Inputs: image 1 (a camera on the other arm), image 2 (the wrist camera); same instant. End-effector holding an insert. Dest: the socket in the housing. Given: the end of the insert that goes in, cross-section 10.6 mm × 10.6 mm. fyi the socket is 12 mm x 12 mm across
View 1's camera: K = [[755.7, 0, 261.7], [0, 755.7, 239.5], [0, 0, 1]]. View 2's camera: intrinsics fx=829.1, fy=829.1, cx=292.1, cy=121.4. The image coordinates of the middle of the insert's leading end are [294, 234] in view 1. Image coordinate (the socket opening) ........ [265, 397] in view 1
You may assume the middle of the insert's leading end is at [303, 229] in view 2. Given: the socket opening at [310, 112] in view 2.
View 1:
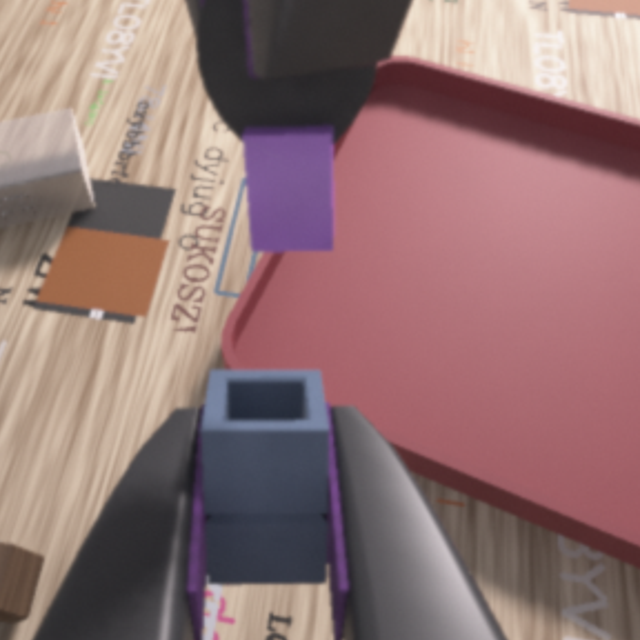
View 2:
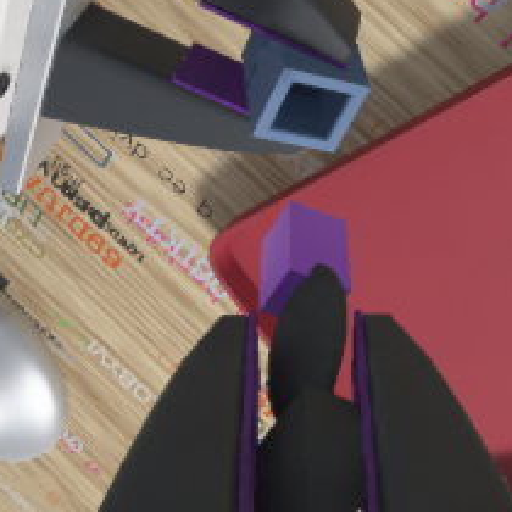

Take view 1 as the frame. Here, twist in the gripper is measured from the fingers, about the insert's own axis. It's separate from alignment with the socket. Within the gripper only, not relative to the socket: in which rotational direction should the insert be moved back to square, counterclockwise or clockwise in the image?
Counterclockwise
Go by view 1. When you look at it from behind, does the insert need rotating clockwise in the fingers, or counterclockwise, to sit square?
counterclockwise
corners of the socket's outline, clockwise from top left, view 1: [227, 378], [303, 378], [307, 418], [223, 419]
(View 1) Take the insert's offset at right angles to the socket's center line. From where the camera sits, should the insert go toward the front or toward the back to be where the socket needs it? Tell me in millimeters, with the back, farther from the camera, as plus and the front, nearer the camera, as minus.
+3.5 mm
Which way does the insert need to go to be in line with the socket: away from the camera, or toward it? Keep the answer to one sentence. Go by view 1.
It needs to go away from the camera.
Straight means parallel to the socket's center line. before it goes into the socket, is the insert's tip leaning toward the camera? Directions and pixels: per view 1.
no
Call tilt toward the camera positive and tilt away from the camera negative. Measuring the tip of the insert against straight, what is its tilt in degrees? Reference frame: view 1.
-8.6°
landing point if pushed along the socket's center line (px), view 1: [293, 409]
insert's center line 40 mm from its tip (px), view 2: [306, 442]
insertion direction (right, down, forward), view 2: [-0.12, -0.67, 0.73]
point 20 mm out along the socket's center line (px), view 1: [264, 272]
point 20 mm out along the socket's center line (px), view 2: [326, 188]
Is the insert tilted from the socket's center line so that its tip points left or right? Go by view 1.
right
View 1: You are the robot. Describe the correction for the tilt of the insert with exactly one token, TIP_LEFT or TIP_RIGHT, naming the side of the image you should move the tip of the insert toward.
TIP_LEFT
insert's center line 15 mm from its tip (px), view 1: [289, 127]
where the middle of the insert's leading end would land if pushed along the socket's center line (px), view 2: [285, 124]
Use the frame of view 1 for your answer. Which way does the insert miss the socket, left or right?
right
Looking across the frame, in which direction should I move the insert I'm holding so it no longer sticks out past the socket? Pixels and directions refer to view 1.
To the left.
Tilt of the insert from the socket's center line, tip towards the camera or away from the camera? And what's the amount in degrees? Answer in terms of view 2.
away, 6.7°
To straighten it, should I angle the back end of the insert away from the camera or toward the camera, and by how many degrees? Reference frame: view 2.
Away from the camera, 6.7 degrees
